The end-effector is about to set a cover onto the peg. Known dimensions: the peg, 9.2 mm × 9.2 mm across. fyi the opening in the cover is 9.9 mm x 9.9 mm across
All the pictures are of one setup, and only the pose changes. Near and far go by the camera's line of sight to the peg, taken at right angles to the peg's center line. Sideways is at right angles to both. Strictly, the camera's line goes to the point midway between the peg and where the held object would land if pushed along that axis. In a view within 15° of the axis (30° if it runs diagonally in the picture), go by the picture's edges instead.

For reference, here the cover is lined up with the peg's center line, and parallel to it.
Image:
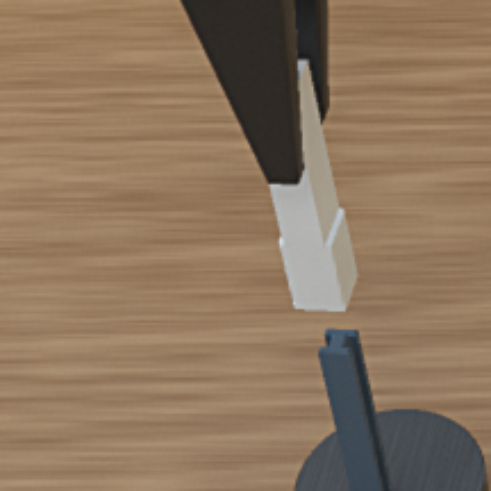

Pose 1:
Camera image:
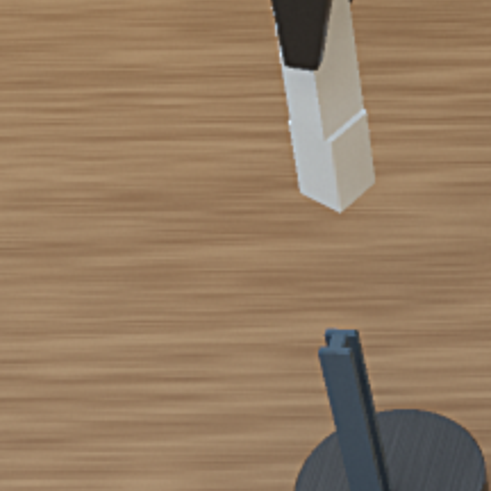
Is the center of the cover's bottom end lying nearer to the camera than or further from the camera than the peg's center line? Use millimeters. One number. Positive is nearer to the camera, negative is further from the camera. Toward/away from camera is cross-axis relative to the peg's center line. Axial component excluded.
3.5
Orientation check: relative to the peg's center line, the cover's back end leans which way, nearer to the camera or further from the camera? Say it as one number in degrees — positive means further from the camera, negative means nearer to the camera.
-1.5
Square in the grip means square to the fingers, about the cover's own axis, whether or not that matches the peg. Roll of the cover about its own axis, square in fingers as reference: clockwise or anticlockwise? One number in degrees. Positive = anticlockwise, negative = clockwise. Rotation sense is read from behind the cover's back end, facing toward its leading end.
-26.5
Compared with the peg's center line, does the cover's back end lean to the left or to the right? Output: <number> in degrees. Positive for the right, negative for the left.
2.6
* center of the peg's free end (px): [337, 339]
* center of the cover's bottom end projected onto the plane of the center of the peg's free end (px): [371, 340]

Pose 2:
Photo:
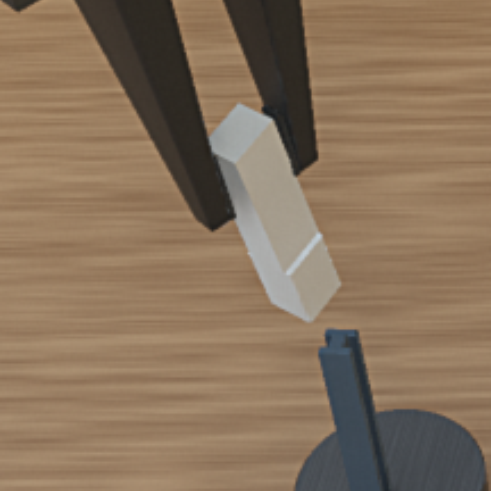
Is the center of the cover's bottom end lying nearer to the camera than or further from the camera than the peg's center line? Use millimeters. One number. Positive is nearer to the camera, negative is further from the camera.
-6.4
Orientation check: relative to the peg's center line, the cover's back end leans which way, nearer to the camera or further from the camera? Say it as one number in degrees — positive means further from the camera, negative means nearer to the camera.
-11.6
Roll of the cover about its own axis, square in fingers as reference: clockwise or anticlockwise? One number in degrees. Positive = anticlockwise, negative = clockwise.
12.9
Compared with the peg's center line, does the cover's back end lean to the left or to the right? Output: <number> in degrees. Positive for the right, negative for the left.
-5.6
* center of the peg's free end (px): [337, 339]
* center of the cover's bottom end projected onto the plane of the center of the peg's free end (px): [314, 328]

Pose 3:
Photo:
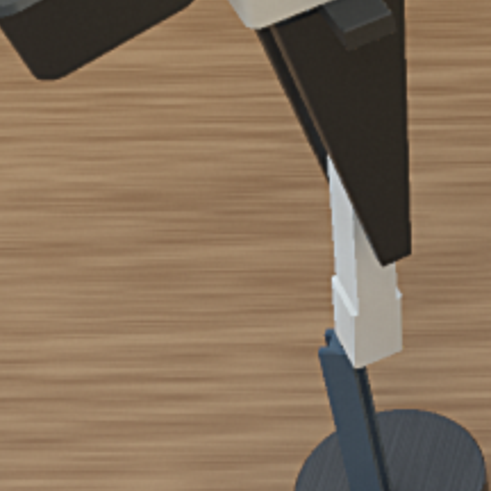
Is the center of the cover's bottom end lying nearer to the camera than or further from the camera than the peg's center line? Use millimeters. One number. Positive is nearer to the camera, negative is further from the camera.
6.9
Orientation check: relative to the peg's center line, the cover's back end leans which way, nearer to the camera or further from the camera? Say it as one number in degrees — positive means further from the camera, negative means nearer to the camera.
-10.0
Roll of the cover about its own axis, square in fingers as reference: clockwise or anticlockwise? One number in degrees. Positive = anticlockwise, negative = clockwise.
0.3
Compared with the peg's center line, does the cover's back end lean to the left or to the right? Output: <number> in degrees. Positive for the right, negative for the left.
5.0
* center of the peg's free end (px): [337, 339]
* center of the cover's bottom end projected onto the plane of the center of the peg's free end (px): [371, 349]

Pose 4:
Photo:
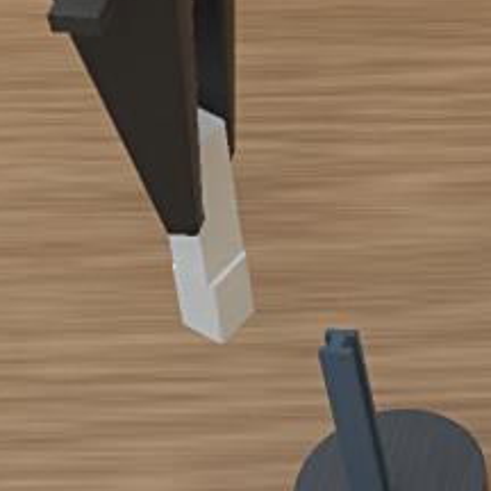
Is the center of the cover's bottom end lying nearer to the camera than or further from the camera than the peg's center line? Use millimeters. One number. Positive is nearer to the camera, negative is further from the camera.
-16.8
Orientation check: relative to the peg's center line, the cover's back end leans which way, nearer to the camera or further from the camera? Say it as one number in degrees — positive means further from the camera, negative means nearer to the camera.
-7.0
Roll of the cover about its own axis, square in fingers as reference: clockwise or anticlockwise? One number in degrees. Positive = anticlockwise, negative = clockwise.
-22.6
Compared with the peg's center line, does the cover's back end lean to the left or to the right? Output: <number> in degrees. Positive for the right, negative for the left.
3.8
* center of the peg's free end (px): [337, 339]
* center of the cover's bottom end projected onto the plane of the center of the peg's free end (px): [222, 328]
